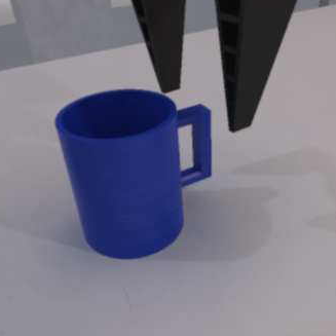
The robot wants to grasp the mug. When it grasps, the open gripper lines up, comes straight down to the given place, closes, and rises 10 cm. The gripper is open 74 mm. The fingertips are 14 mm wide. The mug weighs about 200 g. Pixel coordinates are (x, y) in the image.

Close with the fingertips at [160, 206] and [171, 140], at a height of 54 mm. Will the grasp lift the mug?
No.
